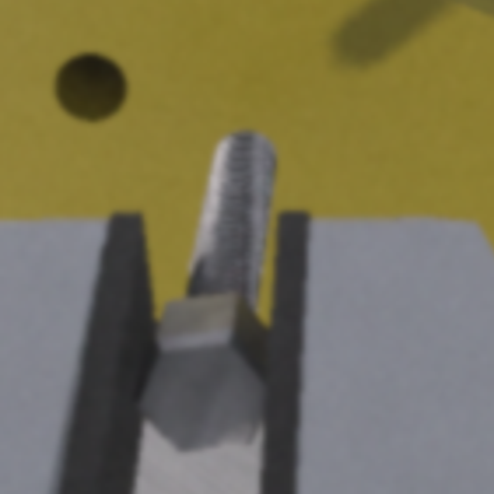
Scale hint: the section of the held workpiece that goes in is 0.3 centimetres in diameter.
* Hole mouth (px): [90, 87]
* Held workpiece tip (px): [246, 157]
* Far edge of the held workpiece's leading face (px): [239, 185]
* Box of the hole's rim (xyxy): [53, 52, 128, 122]
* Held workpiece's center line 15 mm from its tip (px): [213, 344]
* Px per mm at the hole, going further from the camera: 18.6
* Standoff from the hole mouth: 3.4 mm
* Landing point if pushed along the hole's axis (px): [250, 124]
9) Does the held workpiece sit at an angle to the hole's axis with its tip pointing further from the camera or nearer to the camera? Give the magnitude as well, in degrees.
Further, 1°
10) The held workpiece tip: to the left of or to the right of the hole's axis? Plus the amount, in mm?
Right, 8.2 mm
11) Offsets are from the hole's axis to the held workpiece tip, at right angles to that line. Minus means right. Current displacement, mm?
-8.2 mm
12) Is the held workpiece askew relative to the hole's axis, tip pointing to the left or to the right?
Right
